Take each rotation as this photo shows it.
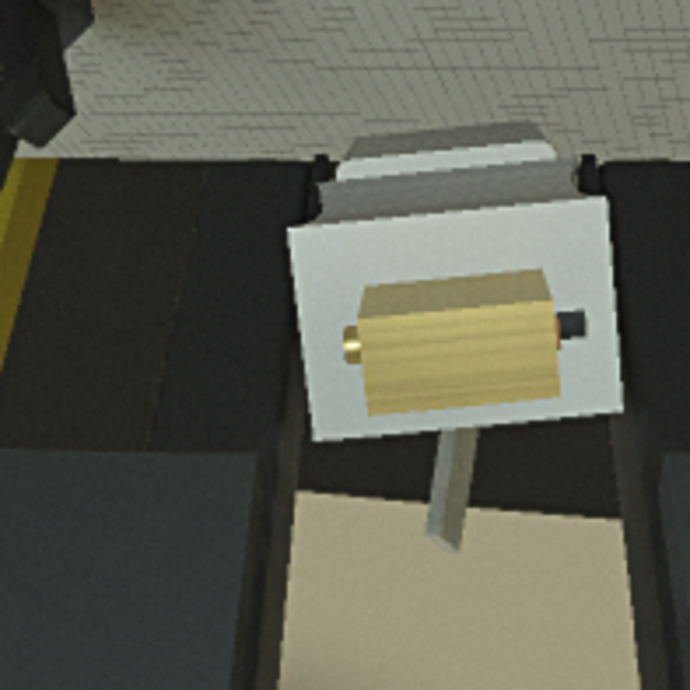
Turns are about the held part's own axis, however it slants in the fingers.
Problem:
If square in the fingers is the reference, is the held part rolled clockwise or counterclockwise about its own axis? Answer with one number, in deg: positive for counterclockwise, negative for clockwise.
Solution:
5.8
